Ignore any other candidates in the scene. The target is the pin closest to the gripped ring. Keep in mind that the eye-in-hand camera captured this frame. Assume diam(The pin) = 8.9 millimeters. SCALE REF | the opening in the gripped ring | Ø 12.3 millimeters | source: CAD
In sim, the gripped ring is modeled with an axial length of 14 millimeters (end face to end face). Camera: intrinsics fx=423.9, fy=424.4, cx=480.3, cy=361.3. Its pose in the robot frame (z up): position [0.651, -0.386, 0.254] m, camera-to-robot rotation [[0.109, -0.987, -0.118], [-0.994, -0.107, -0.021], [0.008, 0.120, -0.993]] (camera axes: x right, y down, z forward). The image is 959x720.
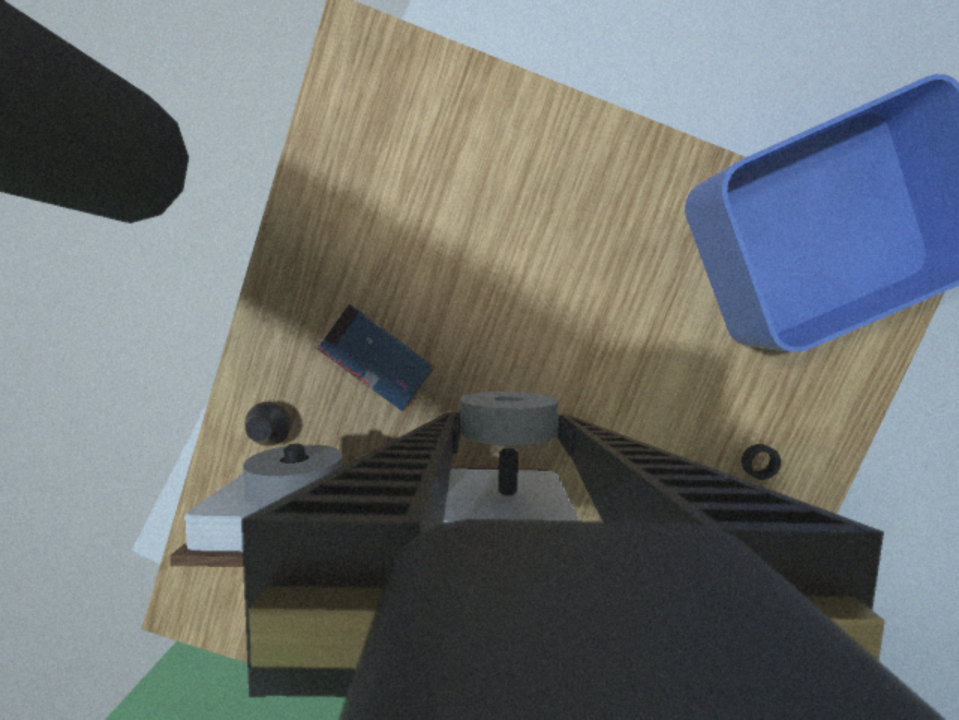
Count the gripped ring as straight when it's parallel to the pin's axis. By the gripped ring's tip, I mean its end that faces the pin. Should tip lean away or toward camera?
away
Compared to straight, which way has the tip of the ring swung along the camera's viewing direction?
Toward the camera
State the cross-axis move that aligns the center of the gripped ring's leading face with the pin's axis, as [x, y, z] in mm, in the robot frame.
[0.1, -1.4, -11.4]
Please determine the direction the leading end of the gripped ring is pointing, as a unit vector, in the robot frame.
[-0.99, -0.10, 0.03]
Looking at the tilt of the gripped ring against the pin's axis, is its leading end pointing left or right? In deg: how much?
Right, 1 deg
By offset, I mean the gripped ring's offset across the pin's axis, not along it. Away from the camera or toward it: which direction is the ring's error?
Toward the camera.
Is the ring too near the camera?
Yes
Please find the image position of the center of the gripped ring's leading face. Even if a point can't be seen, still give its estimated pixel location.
[508, 432]
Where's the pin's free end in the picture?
[508, 450]
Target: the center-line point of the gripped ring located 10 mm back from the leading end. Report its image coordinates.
[508, 408]
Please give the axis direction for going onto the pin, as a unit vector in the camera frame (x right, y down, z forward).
[-0.03, 0.99, 0.12]
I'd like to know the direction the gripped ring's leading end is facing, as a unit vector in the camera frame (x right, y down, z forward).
[-0.01, 1.00, 0.09]
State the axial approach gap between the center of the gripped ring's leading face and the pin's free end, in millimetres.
12 mm
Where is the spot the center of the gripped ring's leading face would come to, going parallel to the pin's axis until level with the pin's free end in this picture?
[507, 458]
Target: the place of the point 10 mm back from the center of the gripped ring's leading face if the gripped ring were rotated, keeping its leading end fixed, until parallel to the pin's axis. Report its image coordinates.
[509, 408]
